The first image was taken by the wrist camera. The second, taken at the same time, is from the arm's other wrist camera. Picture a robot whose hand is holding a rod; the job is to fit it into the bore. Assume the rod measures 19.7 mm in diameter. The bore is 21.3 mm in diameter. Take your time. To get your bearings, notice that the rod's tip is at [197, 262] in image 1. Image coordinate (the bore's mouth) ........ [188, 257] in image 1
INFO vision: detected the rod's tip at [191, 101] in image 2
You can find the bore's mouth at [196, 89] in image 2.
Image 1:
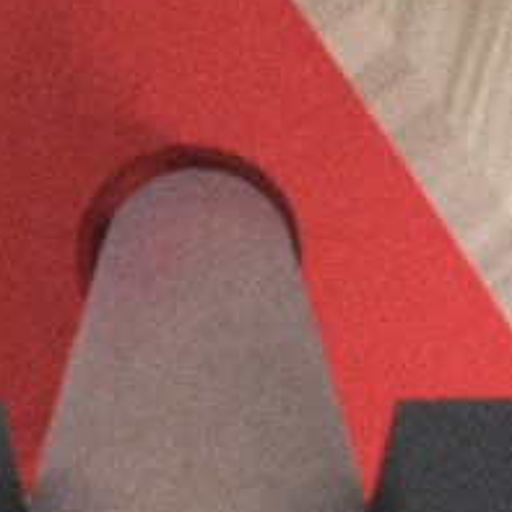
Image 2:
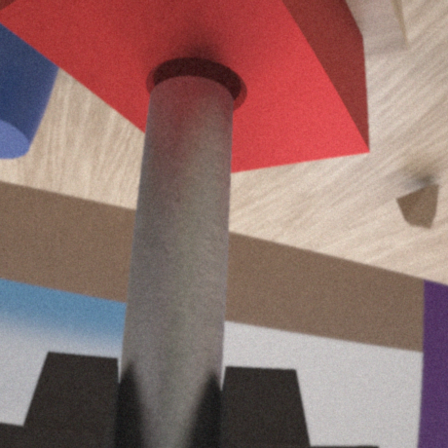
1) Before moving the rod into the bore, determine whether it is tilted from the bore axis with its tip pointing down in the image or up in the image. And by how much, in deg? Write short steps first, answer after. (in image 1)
Tip at [197, 262]
50 mm back along its center line: [197, 428]
If it were straight, that would be at [237, 415]
The difference has a component of 13.0 px down in the image
At about 13.64 px/mm, that's 13.0 / 13.64 = 1.0 mm
Its rear end leans asin(1.0 / 50) = 1° that way, so its tip points up in the image
So: up, 1 deg
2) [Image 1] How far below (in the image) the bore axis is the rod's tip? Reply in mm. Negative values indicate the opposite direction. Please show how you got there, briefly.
Tip at [197, 262], bore at [188, 257]
Gap along the axis ≈ 3.6 mm
Pushed straight in, it lands at [195, 255]
Its miss has a component of 1.6 px up in the image
Scale that way ≈ 9.15 px/mm
Offset = 1.6 / 9.15 = 0.2 mm
So: -0.2
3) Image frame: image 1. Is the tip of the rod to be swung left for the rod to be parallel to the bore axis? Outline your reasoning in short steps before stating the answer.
Tip at [197, 262]
50 mm back along its center line: [197, 428]
If it were straight, that would be at [237, 415]
The difference has a component of 40.2 px left
At about 14.38 px/mm, that's 40.2 / 14.38 = 2.8 mm
Its rear end leans asin(2.8 / 50) = 3° that way, so its tip points right
So: yes
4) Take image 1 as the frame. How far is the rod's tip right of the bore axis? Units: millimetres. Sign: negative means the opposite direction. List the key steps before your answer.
Tip at [197, 262], bore at [188, 257]
Gap along the axis ≈ 3.6 mm
Pushed straight in, it lands at [195, 255]
Its miss has a component of 6.7 px right
Scale that way ≈ 9.36 px/mm
Offset = 6.7 / 9.36 = 0.7 mm
So: 0.7
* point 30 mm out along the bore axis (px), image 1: [206, 329]
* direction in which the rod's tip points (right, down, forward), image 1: [0.00, -0.31, 0.95]
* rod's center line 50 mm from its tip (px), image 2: [175, 311]
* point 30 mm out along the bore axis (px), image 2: [179, 203]
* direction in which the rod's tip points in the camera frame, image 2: [0.06, -0.95, 0.30]
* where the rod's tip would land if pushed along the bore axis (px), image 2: [193, 89]
